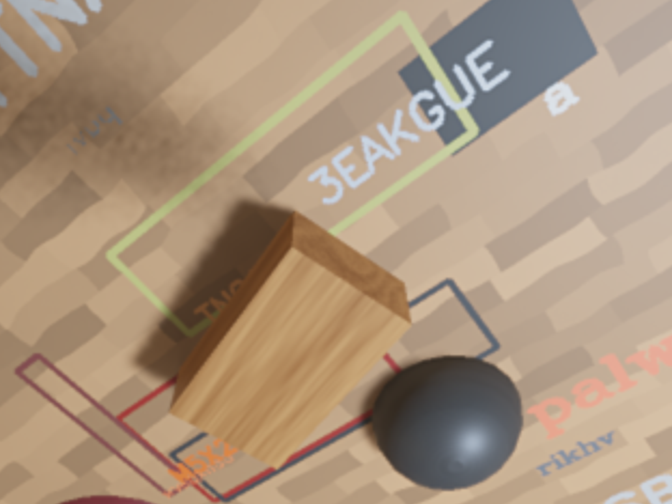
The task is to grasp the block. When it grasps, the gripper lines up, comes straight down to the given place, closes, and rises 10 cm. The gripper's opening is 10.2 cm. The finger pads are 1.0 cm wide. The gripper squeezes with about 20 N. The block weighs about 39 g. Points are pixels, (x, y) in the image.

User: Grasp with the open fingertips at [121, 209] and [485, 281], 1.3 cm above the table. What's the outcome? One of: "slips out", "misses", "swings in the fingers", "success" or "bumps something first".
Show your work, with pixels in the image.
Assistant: Way in: clear.
The fingers overlap it by 1.1 cm from their tips.
They meet a corner or a slope.
That's too steep for friction to hold.
Answer: slips out
